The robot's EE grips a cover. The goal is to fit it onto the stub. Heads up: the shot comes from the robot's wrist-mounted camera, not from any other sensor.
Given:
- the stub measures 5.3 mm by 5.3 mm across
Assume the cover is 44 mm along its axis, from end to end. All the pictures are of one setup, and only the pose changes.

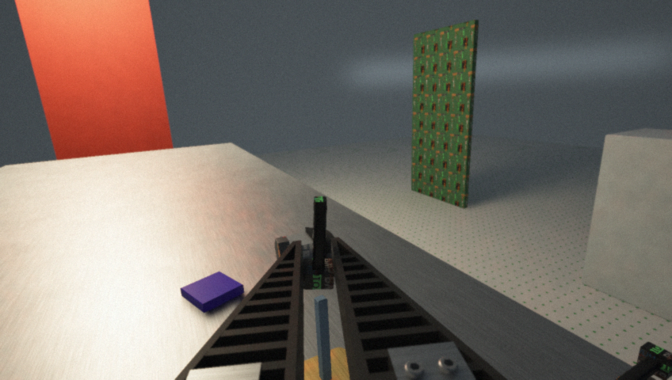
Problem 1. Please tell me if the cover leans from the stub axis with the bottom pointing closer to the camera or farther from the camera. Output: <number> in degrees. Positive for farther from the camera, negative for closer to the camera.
5
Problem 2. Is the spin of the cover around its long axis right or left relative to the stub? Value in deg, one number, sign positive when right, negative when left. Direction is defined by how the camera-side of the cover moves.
-23
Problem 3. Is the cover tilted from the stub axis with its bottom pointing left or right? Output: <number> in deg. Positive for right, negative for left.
-5
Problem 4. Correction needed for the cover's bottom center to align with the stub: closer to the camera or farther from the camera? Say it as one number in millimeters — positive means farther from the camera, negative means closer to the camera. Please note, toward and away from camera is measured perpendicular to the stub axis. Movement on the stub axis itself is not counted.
4.8
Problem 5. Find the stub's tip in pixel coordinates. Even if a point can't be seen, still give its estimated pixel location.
(320, 297)

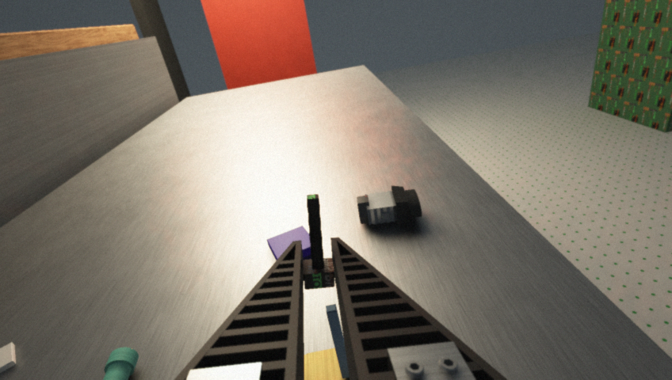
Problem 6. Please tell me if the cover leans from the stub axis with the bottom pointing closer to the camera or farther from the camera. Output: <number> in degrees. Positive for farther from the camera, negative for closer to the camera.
-10
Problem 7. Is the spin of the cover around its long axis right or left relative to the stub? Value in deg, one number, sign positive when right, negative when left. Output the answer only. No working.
1
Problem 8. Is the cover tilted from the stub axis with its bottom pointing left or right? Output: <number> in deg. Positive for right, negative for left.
-8
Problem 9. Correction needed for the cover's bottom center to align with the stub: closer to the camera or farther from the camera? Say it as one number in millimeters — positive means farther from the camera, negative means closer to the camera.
-6.3
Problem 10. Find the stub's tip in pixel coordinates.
(331, 307)

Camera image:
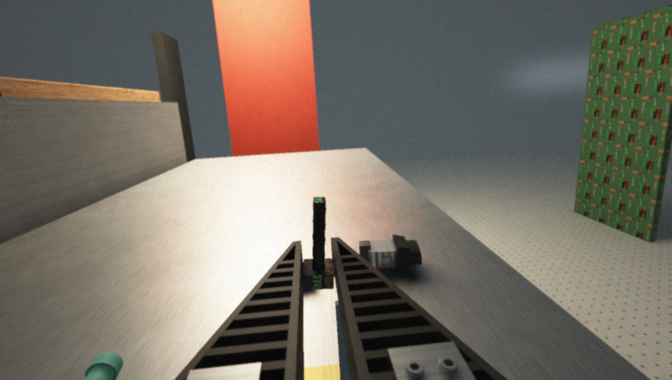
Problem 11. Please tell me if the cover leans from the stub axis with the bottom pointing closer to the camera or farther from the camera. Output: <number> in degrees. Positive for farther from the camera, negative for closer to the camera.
8
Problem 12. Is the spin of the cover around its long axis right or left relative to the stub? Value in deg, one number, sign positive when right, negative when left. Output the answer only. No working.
0
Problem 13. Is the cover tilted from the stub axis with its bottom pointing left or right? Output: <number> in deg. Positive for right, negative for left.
-5
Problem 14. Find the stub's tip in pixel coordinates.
(340, 302)

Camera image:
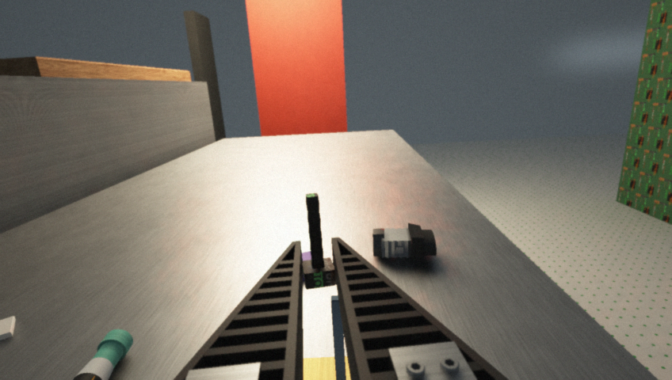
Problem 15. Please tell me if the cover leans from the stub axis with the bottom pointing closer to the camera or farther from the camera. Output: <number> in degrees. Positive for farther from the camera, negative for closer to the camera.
-2
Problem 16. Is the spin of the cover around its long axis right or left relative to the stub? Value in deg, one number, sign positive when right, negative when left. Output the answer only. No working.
10
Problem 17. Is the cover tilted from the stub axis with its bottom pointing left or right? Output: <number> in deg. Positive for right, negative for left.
0
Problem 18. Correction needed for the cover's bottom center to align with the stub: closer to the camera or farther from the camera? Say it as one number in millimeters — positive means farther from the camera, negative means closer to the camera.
-3.4
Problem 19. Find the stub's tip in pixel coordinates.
(336, 297)

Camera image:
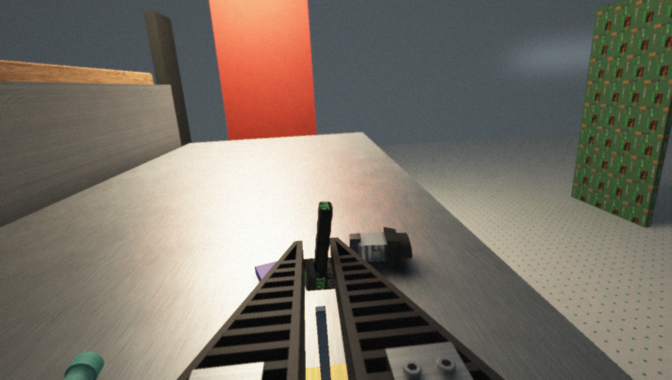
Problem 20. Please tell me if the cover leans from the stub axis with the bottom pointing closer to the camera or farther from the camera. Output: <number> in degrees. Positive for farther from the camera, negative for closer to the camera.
12
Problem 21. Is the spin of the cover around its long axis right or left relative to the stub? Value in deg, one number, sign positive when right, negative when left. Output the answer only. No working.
6
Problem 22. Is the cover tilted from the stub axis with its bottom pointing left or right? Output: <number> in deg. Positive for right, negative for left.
-7
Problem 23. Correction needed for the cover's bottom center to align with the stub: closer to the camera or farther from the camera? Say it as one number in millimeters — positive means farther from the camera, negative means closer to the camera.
-8.0
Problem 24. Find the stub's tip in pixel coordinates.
(320, 308)

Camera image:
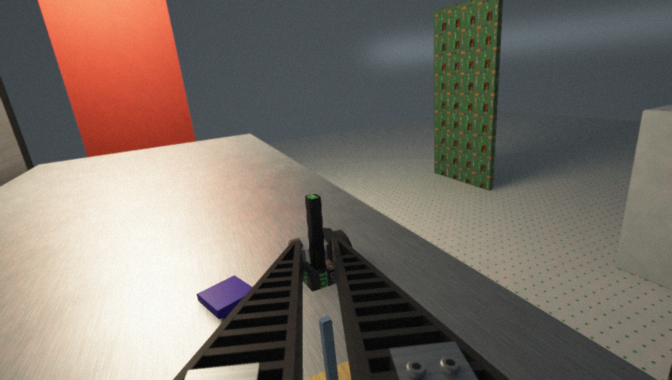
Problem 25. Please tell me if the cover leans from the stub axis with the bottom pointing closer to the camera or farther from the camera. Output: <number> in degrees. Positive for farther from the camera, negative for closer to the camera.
-2
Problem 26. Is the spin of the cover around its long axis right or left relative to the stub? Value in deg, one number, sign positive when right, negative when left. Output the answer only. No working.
3
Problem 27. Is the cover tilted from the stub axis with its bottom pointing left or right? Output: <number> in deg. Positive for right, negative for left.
-2
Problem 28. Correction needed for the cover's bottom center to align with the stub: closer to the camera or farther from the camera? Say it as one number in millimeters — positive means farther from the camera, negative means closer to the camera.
-1.5
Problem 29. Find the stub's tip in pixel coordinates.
(325, 318)

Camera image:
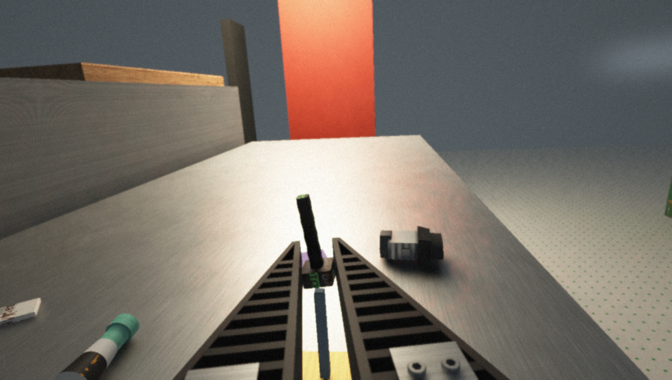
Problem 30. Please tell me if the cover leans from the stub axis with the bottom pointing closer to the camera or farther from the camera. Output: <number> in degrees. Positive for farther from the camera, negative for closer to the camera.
-1
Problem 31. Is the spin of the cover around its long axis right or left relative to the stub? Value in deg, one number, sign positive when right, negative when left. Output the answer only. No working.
0
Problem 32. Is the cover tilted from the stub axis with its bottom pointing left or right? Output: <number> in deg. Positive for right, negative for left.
7
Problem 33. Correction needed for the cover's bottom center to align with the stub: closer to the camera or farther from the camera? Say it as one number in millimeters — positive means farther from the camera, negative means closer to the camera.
0.4
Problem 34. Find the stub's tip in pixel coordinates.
(319, 290)

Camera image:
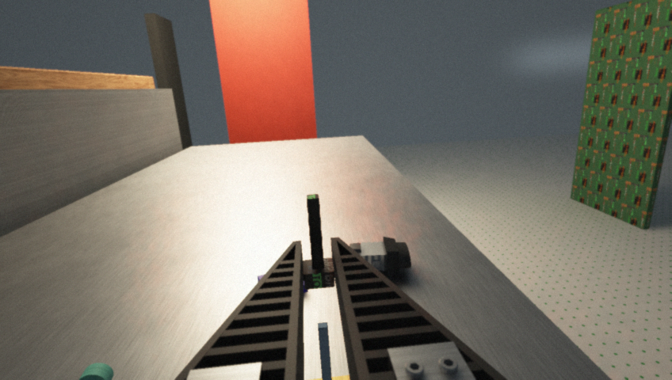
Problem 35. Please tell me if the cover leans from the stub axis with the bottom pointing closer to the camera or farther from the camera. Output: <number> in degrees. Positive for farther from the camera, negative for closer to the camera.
0
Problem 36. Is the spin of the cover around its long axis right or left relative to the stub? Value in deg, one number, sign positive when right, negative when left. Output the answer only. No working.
0
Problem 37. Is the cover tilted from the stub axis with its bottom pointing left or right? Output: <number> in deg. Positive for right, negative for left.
0
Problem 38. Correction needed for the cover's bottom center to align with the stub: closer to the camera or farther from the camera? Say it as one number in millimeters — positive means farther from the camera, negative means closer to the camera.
0.0
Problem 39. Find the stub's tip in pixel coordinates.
(322, 324)
